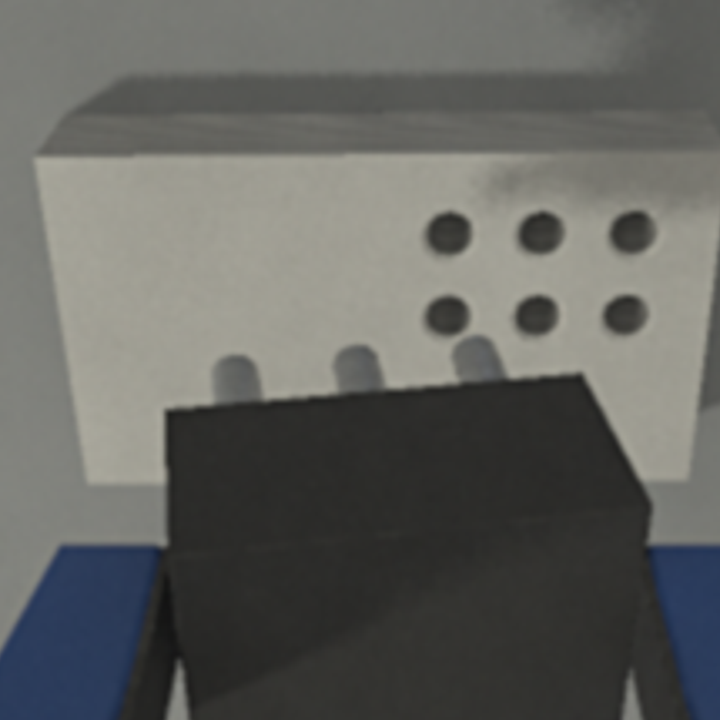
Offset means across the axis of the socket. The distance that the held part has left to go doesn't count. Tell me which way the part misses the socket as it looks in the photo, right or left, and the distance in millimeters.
Left, 22.4 millimeters
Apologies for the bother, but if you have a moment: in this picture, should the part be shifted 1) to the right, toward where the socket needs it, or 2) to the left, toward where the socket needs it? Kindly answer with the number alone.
1
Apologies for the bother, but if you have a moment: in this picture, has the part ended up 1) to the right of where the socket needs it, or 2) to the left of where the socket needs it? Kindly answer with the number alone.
2
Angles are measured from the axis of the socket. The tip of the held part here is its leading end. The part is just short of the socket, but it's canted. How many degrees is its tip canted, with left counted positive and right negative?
+9°
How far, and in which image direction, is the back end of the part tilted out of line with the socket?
9° to the right
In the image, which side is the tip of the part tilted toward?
Left
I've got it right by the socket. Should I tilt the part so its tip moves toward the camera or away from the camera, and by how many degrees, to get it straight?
Tip away from the camera, 4°
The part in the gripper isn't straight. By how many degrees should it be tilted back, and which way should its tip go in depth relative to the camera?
4°, tip away from the camera
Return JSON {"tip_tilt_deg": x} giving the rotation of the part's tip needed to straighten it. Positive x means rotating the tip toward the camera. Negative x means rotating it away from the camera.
{"tip_tilt_deg": -4}
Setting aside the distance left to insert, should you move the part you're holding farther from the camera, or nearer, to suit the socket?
Farther
